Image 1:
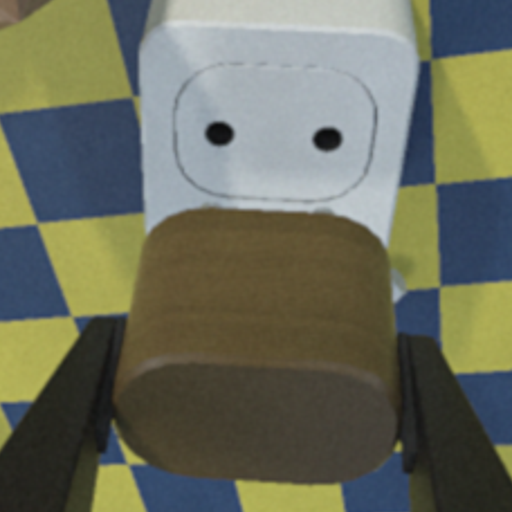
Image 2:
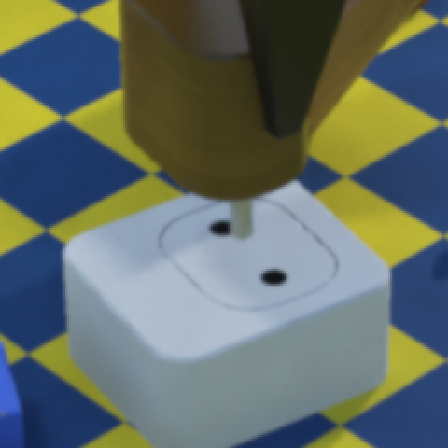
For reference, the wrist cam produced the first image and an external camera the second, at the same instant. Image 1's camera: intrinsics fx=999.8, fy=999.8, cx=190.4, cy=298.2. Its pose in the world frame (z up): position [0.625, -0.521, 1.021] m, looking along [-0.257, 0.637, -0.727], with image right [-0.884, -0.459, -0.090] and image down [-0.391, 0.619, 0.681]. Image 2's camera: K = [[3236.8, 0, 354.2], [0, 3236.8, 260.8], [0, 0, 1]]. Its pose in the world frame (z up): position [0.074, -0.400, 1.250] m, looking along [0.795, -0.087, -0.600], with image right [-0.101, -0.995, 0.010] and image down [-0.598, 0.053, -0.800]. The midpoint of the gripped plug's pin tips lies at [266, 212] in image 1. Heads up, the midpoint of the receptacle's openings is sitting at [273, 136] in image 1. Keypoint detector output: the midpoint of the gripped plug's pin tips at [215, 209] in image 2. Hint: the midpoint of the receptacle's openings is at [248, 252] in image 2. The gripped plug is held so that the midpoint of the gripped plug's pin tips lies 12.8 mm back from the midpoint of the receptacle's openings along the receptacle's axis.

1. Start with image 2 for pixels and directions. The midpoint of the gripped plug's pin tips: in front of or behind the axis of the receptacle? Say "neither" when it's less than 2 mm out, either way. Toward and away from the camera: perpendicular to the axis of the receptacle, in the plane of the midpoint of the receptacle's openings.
in front
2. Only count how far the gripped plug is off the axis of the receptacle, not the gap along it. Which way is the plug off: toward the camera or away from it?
Toward the camera, 3.3 mm.
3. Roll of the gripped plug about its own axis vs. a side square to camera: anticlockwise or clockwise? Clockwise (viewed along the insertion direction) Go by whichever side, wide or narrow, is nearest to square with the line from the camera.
anticlockwise
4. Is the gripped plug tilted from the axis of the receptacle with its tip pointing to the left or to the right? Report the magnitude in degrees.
0.0°
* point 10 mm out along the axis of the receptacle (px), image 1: [271, 170]
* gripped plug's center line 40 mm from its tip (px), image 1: [257, 386]
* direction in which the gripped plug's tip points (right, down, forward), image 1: [0.09, -0.68, 0.73]
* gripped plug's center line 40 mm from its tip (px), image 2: [212, 33]
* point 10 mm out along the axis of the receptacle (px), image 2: [247, 211]
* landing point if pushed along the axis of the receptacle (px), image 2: [216, 263]
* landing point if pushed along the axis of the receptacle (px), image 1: [269, 168]
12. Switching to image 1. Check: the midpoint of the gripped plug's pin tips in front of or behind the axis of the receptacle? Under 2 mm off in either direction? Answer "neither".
behind
